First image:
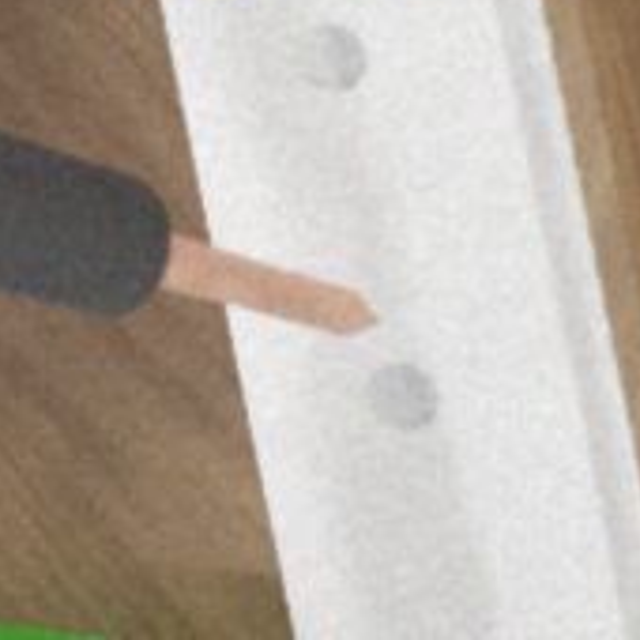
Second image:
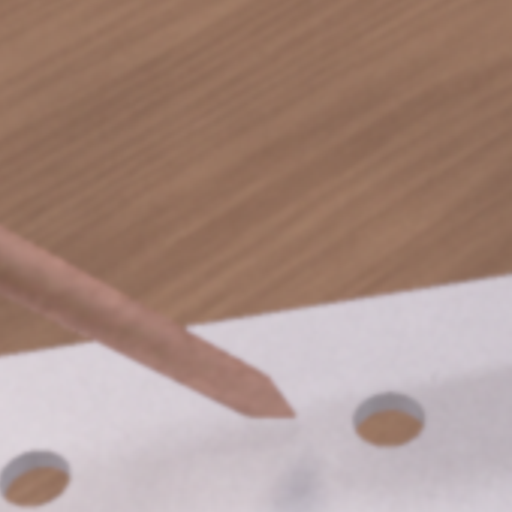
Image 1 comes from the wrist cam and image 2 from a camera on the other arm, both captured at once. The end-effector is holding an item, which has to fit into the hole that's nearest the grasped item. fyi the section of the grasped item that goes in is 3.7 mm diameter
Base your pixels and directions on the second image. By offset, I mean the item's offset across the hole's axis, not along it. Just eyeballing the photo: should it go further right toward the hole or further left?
It should go further right.
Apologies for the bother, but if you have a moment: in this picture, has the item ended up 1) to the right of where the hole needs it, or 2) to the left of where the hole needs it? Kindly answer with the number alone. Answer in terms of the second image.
2
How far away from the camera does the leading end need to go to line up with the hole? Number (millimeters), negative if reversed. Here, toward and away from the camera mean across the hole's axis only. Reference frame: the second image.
1
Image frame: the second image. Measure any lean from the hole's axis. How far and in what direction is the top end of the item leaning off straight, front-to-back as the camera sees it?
18.1° toward the camera
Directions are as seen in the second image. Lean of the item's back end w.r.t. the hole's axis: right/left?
Left
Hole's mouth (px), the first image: (402, 397)
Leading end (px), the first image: (377, 321)
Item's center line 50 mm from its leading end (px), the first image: (35, 221)
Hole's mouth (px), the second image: (388, 419)
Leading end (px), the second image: (293, 415)
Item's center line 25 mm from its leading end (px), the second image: (85, 305)
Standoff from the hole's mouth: 3 mm
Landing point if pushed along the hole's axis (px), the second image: (296, 436)
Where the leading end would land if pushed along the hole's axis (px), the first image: (381, 308)
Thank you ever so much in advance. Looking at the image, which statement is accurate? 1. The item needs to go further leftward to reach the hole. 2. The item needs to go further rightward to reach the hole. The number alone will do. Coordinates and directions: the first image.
2
